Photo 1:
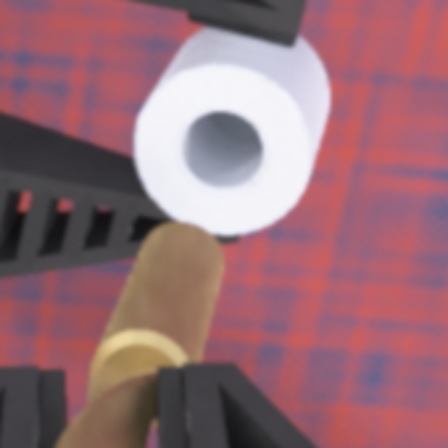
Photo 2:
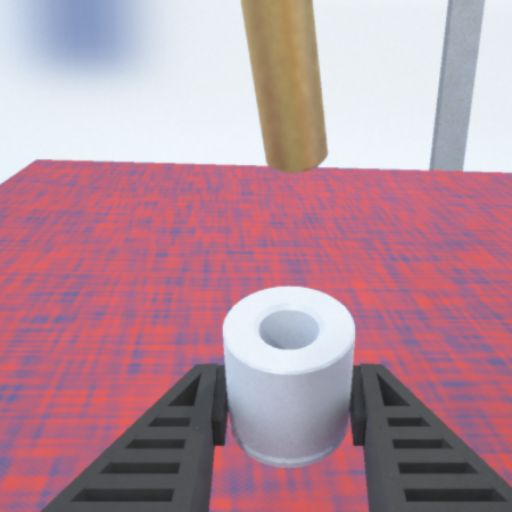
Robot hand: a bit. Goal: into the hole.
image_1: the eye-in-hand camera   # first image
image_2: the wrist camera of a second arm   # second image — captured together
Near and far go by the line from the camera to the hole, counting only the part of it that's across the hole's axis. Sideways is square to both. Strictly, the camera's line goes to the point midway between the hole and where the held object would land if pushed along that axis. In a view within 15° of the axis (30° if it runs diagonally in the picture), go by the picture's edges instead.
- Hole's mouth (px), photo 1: [221, 152]
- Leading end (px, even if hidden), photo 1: [182, 259]
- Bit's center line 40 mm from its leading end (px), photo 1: [132, 406]
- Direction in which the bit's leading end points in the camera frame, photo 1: [0.17, -0.24, 0.96]
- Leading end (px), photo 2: [297, 162]
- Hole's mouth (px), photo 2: [288, 325]
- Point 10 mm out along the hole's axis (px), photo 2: [288, 276]
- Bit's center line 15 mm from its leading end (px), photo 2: [283, 55]
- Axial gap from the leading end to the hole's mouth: 29.4 mm
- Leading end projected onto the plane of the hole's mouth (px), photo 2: [296, 322]
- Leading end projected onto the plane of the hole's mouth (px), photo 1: [225, 163]
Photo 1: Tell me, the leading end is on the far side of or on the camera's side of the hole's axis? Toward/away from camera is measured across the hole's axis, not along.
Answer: Far side
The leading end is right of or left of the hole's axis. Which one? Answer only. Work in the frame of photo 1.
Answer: Right
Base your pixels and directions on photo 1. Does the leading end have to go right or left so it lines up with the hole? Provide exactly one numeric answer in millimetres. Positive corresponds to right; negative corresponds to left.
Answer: -1.0
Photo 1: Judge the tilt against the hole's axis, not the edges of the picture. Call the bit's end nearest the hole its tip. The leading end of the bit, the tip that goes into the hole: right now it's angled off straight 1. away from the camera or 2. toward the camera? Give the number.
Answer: 1
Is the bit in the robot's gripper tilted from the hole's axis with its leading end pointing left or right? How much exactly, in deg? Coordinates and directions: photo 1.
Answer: Left, 1°
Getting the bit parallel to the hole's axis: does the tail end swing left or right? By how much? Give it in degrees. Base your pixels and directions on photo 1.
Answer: Left, 1°
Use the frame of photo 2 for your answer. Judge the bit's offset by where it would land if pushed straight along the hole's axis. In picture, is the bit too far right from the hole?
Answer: Yes
